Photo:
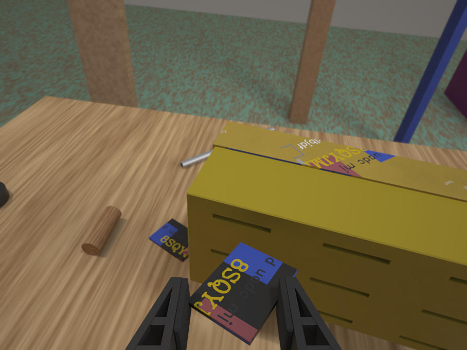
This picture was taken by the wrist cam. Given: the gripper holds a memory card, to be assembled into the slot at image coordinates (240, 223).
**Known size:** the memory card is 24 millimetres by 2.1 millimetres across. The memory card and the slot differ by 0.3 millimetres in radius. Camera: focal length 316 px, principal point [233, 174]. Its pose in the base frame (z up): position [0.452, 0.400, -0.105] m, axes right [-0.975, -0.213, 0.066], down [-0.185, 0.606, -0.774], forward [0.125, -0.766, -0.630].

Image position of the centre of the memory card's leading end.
[267, 256]
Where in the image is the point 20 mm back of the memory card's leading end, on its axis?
[238, 294]
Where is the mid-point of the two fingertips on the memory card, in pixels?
[233, 293]
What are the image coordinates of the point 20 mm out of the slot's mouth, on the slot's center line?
[225, 263]
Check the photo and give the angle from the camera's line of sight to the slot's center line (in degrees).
48
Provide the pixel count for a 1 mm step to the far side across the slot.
1.7
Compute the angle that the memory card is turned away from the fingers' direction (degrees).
34
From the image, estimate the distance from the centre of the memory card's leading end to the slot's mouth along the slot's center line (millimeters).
9.5
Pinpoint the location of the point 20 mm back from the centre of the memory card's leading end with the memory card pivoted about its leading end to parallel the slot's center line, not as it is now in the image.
[255, 304]
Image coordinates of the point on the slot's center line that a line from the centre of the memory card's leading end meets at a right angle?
[234, 241]
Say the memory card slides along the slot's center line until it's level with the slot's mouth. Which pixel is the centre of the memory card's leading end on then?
[272, 238]
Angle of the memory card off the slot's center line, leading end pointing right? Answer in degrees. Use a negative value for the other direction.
19
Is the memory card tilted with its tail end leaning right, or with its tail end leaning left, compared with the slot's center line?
left
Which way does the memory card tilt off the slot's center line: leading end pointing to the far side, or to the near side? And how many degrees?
2° to the far side
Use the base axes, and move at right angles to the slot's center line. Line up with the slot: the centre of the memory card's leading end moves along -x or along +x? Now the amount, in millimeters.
13.5 mm +x
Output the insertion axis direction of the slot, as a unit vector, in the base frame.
[-0.07, -1.00, 0.00]
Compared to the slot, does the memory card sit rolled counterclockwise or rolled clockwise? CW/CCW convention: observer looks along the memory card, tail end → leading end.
counterclockwise
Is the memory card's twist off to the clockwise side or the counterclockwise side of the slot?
counterclockwise
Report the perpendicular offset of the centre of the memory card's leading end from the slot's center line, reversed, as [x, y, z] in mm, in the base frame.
[13.5, -1.0, 3.7]
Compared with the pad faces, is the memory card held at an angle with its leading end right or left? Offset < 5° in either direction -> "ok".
right
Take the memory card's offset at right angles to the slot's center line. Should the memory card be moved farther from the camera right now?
No
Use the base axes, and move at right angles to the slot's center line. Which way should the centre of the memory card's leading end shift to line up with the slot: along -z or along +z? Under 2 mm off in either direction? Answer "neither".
+z
